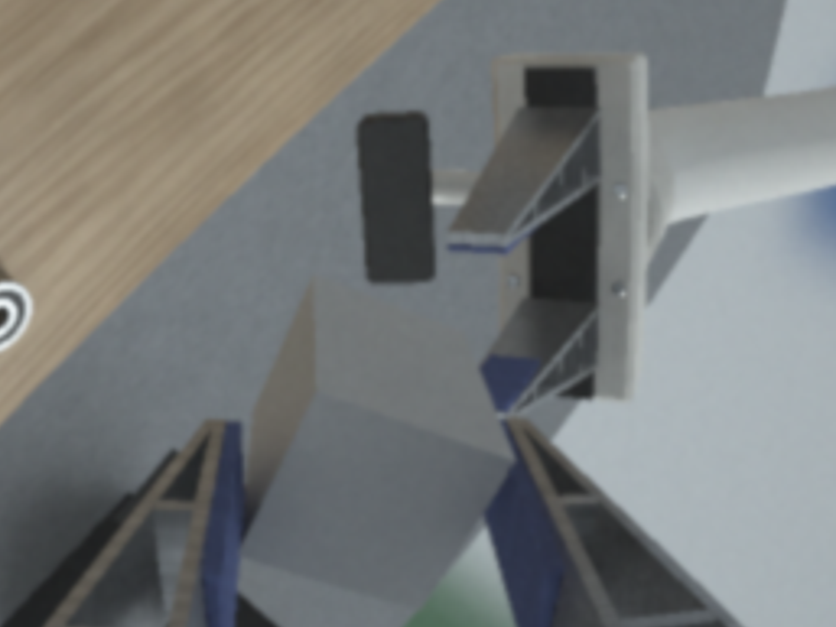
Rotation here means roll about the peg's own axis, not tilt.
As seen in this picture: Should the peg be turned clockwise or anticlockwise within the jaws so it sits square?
Anticlockwise
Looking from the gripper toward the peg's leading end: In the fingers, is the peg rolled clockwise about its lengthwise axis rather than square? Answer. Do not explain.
Yes
